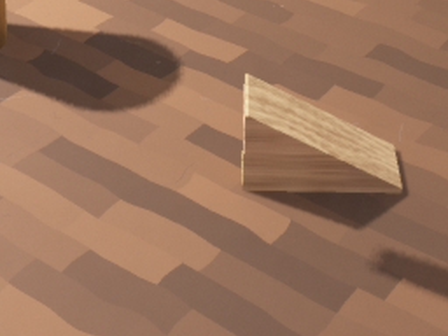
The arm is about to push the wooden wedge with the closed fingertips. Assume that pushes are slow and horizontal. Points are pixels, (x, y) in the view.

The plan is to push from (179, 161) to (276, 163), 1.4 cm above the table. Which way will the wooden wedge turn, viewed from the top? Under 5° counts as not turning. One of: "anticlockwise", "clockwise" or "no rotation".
anticlockwise

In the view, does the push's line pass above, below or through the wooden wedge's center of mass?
Below it

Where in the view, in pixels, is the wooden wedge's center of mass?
(299, 145)
